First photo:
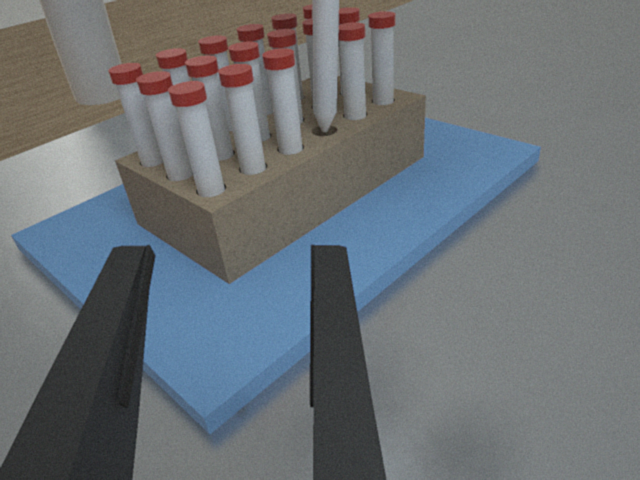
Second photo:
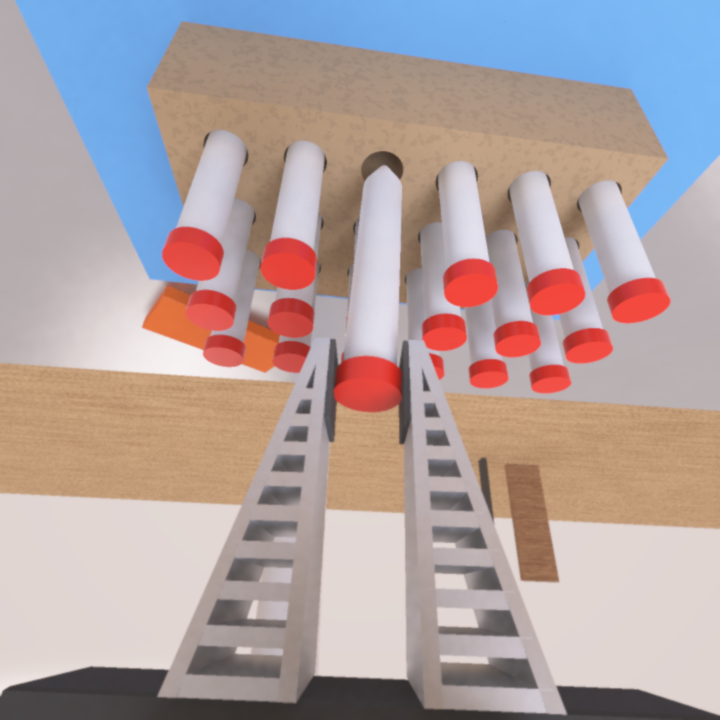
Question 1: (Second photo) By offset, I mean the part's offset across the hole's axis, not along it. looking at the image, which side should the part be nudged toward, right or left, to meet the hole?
left
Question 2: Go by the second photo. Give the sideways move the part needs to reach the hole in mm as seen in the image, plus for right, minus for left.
-0.7 mm
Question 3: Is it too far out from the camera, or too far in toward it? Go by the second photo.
Too far in toward the camera, 0.6 mm.
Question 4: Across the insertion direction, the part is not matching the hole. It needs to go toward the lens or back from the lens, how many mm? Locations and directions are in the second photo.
Back from the lens, 0.6 mm.
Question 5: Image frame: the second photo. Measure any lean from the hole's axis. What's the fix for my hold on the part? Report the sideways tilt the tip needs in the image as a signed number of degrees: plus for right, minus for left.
-2°
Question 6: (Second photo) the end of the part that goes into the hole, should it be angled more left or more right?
left
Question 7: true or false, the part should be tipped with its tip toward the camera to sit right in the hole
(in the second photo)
true
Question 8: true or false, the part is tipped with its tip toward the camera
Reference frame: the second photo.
false
